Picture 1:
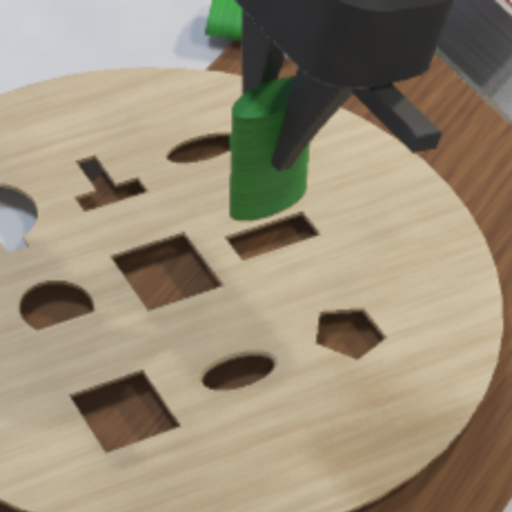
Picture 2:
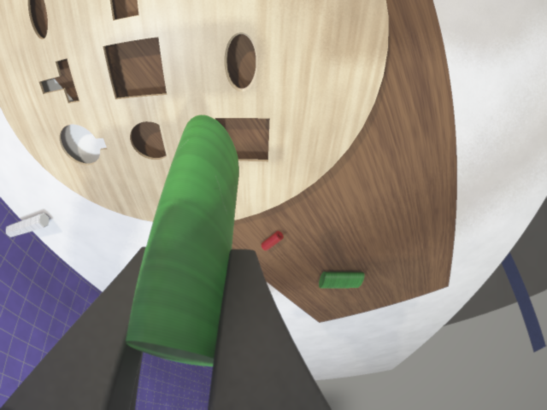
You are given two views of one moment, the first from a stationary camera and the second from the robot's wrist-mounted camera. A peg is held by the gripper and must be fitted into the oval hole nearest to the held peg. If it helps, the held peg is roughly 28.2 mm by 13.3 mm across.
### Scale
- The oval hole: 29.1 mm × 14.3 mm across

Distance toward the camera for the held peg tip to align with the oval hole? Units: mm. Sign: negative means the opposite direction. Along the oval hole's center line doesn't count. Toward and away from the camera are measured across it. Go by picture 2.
-1.0
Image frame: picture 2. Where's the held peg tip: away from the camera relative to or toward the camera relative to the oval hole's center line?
Toward
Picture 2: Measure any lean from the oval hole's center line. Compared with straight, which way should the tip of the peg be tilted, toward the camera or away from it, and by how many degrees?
Away from the camera, 5.0°
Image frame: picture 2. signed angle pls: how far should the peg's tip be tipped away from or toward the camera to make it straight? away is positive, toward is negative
+5.0°
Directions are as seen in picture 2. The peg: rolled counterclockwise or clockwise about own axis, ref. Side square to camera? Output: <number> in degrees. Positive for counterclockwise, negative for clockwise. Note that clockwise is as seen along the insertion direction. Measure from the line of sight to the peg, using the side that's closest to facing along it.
18.3
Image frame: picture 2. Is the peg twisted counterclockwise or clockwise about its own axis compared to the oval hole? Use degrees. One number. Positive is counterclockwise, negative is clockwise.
2.5
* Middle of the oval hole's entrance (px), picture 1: (238, 370)
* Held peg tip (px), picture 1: (267, 200)
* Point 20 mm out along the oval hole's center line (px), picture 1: (244, 331)
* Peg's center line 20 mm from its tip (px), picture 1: (270, 154)
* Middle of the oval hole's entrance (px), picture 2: (241, 63)
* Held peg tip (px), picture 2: (211, 163)
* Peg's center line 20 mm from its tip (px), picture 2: (196, 236)
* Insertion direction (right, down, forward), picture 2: [-0.01, -0.73, 0.68]
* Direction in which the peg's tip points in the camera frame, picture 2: [0.00, -0.79, 0.61]
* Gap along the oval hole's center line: 80.2 mm
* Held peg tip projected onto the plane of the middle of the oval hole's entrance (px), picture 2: (241, 61)
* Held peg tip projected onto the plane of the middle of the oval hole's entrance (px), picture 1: (241, 369)
